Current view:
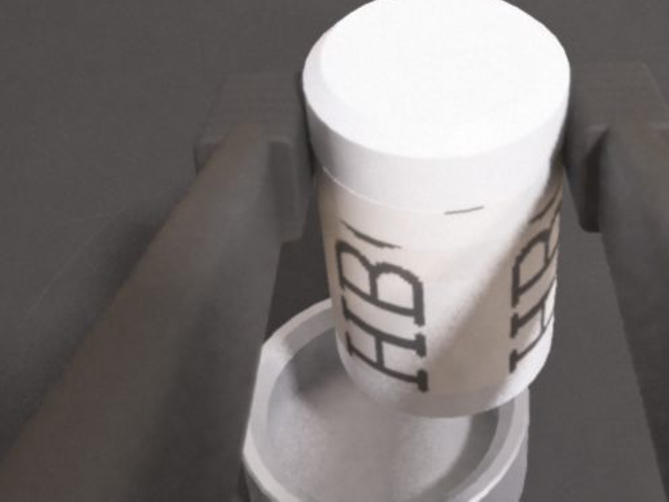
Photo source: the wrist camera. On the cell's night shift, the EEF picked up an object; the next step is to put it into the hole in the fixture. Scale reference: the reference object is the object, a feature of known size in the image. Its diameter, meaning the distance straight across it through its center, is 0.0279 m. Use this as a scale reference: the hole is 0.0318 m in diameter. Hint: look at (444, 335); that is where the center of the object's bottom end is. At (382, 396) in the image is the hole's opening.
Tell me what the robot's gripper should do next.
Move the object 8.7 mm left. Then guide it straight in.
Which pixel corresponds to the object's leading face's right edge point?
(534, 329)
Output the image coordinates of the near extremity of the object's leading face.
(451, 413)
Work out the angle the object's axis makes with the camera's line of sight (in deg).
38
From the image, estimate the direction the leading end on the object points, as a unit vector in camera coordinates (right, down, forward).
[0.00, 0.77, 0.63]
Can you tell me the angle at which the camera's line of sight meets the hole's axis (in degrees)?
36
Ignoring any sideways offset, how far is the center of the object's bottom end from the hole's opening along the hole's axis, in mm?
10.6 mm
